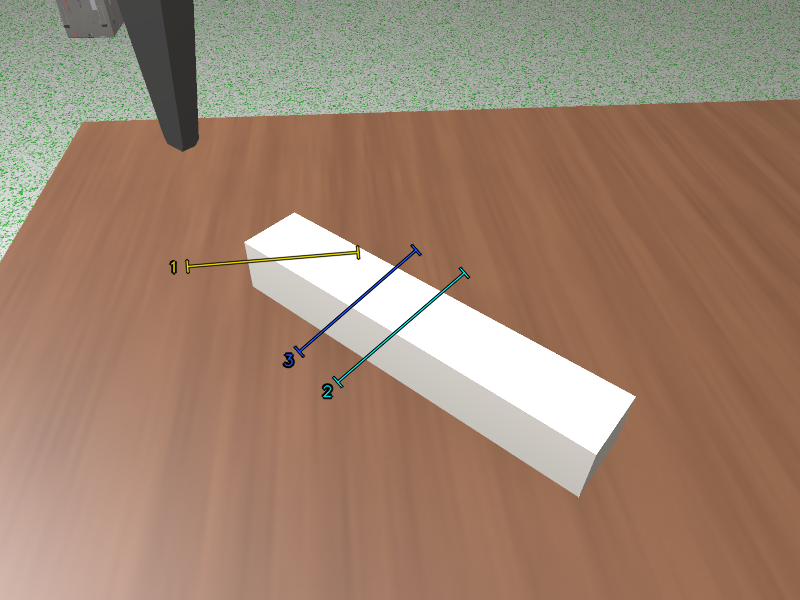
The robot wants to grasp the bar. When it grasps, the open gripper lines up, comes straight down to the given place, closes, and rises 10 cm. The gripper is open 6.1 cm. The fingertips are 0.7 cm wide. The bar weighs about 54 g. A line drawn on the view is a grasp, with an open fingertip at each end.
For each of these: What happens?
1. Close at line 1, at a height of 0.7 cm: It slips out as the fingers close.
